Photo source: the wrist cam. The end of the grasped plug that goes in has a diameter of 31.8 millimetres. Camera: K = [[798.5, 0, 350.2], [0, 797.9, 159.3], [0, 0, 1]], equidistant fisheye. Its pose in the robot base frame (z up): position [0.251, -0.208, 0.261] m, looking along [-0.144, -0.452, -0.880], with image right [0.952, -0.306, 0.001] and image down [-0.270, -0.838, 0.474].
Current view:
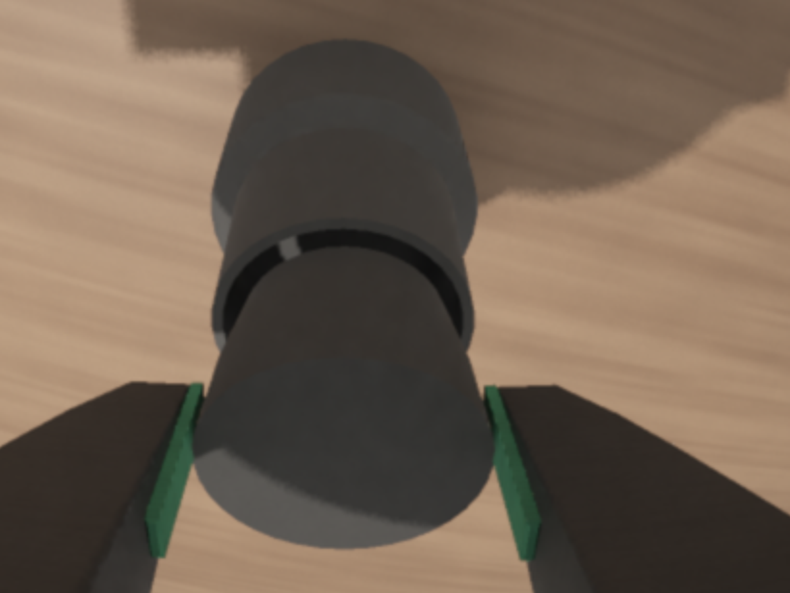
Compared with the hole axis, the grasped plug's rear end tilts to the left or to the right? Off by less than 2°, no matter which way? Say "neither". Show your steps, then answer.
Leading end at (344, 330)
20 mm back along its center line: (343, 442)
If it were straight, that would be at (343, 442)
The difference has a component of 0.1 px to the left
At about 8.77 px/mm, that's 0.1 / 8.77 = 0.0 mm
Its rear end leans asin(0.0 / 20) = 0° that way
Answer: neither
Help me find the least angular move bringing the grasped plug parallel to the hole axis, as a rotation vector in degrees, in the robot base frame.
[0, 0, 0]
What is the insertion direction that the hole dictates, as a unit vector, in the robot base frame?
[0.00, 0.00, -1.00]
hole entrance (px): (342, 329)
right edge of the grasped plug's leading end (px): (445, 330)
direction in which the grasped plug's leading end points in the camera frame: [0.00, -0.47, 0.88]
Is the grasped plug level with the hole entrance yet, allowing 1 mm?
yes
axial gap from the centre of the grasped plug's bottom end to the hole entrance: 0.2 mm
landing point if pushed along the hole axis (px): (344, 329)
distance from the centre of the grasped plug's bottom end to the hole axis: 0.2 mm
